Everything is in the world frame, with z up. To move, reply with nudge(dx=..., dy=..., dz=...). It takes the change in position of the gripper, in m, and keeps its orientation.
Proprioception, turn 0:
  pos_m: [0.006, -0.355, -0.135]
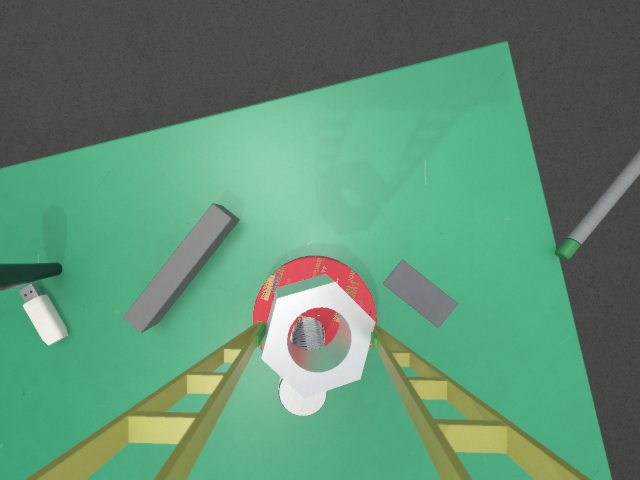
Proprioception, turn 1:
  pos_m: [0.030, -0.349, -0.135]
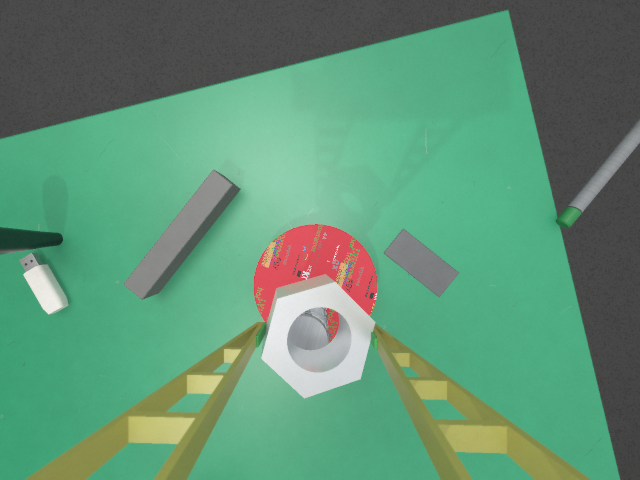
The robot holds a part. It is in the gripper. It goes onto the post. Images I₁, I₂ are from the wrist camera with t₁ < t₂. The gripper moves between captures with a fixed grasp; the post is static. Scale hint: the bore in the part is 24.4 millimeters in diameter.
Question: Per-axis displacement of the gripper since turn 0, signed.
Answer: [0.024, 0.006, 0.000]
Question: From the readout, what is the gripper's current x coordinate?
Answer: 0.030
